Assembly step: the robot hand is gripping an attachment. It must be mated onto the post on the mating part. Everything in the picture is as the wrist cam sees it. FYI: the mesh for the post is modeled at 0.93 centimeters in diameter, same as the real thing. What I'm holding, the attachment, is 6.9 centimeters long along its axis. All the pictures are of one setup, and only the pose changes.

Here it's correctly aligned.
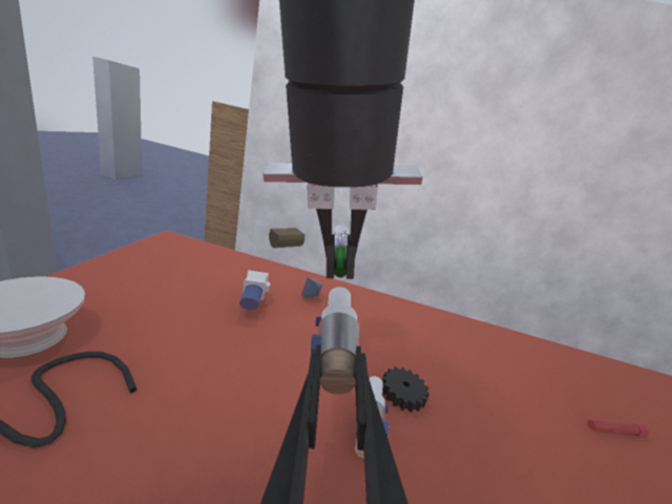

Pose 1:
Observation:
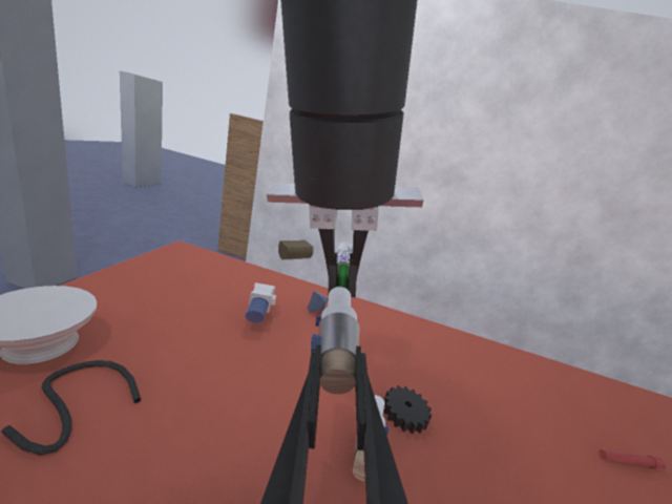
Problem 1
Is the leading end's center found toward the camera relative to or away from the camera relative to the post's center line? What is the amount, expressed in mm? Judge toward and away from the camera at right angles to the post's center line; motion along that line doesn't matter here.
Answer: Toward, 12 mm
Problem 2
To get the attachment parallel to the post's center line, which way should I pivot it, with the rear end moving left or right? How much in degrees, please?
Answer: Left, 2.7°
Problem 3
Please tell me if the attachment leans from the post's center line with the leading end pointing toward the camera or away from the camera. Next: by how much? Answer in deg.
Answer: Toward, 1.5°
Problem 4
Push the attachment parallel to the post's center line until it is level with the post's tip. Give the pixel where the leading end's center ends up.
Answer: (341, 276)
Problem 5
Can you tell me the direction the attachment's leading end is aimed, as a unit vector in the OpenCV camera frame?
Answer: [0.02, -0.46, 0.89]

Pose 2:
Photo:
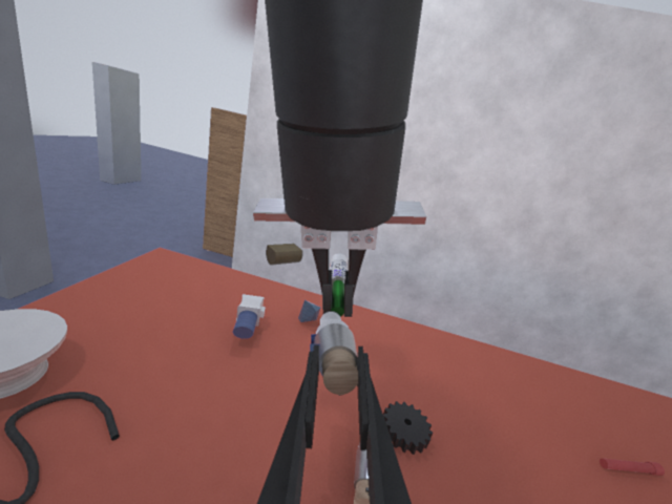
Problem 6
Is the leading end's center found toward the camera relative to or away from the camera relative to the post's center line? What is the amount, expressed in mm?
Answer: Away, 2 mm
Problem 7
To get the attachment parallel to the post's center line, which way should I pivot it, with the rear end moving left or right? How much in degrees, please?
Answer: Left, 5.6°
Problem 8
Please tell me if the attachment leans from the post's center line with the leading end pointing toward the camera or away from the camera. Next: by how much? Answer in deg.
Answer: Away, 18.4°
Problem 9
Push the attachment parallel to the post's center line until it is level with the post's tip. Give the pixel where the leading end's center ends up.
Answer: (331, 314)
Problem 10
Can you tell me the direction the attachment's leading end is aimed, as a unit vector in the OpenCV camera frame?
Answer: [-0.09, -0.15, 0.98]

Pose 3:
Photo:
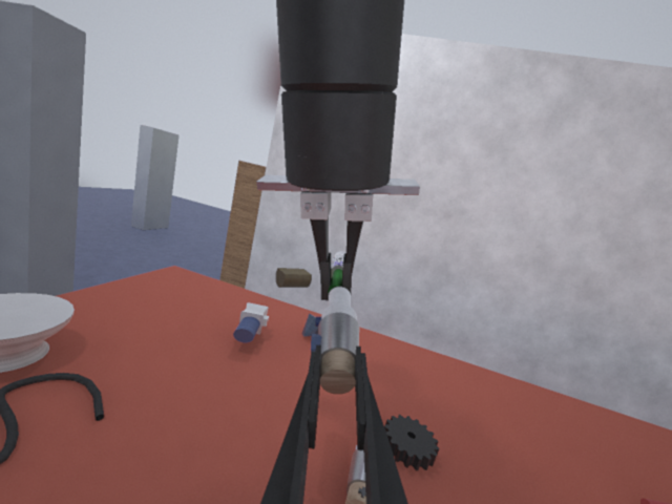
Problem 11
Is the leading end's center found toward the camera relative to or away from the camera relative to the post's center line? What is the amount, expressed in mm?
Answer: Toward, 2 mm
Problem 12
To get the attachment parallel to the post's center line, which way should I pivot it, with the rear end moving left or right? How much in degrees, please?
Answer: Left, 5.1°
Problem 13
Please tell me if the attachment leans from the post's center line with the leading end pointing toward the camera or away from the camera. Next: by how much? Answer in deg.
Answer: Toward, 10.0°
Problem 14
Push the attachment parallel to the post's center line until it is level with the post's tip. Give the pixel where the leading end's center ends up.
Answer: (340, 290)
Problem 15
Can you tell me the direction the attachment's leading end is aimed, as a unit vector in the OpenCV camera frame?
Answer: [0.02, -0.46, 0.89]
